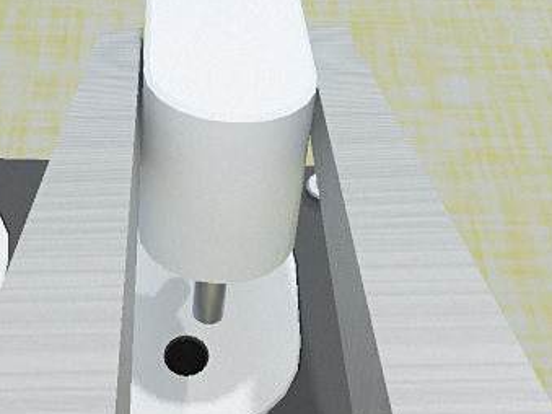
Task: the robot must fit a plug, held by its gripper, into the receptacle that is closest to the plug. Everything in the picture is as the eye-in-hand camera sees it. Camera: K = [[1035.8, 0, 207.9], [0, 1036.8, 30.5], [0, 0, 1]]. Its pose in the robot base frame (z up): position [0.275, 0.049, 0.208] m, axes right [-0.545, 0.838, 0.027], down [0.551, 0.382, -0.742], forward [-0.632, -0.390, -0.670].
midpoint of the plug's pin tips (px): (205, 265)
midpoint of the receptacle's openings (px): (187, 298)
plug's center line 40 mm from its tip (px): (226, 27)
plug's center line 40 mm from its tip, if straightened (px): (214, 66)
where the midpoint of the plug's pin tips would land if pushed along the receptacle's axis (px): (204, 300)

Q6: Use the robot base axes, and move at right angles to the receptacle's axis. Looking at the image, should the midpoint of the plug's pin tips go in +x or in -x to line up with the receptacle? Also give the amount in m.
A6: +x, 0.0011 m

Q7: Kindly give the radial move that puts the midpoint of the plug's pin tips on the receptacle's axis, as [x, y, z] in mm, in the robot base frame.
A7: [1.1, -2.3, 0.0]

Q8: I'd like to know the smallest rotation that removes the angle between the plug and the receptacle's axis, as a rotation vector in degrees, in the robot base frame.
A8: [-4, 11, 0]

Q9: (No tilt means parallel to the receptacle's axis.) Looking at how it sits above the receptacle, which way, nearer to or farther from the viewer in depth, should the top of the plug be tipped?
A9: Toward the viewer

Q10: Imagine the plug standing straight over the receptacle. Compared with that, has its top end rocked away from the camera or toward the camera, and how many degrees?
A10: Away from the camera, 11 degrees.

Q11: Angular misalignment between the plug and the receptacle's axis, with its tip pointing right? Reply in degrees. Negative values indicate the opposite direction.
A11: -2

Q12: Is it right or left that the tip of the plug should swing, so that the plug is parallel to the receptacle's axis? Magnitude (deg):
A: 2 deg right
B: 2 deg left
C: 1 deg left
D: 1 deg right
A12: A

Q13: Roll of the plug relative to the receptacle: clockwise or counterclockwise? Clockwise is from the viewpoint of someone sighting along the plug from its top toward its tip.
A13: counterclockwise

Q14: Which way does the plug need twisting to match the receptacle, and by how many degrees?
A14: Clockwise, 2°

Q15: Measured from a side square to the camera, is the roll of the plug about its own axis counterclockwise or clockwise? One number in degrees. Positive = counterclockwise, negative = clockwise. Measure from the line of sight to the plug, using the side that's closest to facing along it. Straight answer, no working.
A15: 5
